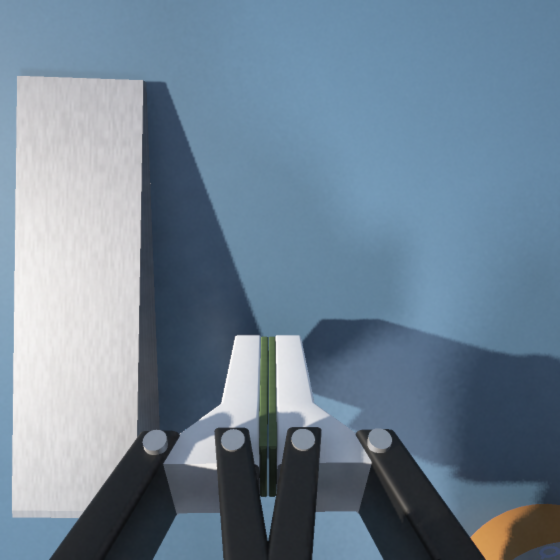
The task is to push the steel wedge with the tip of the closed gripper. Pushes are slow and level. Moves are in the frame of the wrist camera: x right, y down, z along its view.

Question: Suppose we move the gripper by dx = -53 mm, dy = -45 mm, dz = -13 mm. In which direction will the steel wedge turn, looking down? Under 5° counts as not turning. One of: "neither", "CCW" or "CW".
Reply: CCW
